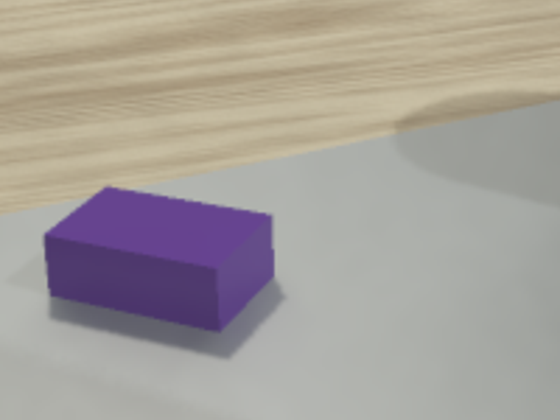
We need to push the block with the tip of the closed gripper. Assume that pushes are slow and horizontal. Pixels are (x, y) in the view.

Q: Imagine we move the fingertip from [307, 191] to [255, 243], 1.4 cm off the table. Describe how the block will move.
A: It slides, and turns clockwise by about 20° (seen from above).
